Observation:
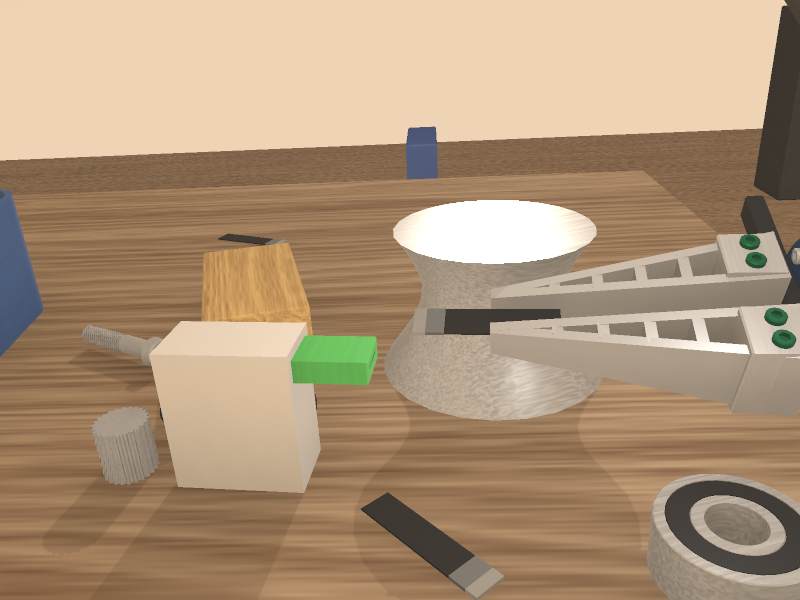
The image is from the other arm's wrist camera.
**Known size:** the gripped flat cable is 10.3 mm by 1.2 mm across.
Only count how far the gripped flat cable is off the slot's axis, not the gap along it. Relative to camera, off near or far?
Far

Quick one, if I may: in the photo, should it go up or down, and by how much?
Down, 12 mm
